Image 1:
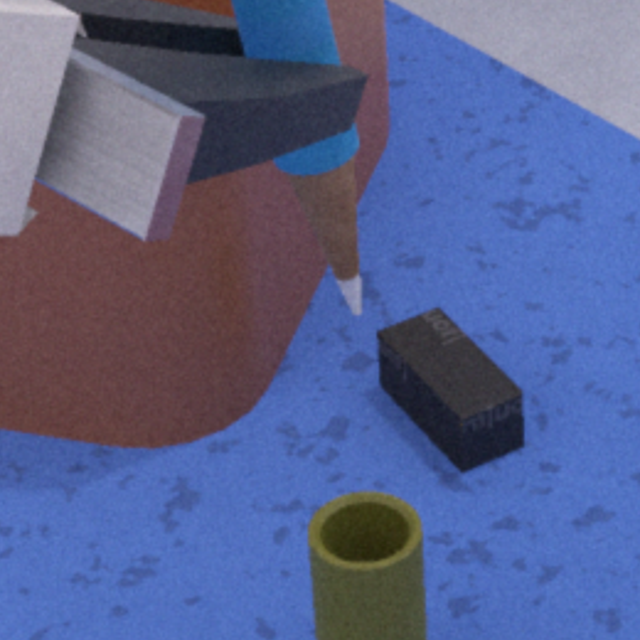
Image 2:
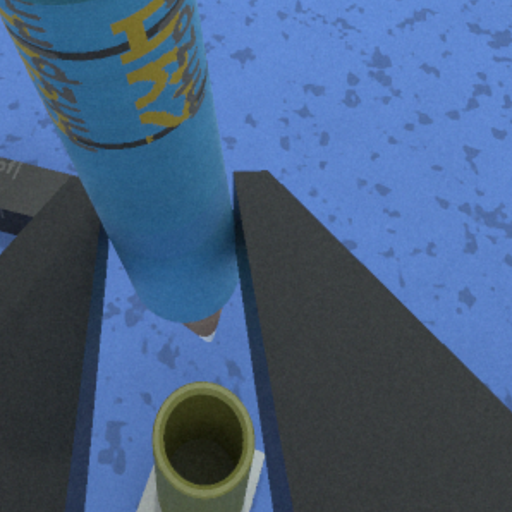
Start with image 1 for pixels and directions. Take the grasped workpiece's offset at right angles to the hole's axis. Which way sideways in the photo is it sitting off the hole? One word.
right

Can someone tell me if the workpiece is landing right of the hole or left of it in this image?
It's landing right of it.

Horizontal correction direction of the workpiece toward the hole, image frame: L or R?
L

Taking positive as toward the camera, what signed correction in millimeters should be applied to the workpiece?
+0.7 mm

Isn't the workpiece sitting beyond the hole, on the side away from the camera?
Yes

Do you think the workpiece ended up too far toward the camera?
No

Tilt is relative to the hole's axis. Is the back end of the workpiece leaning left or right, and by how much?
Left, 8°

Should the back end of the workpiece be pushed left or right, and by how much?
Right, 8°
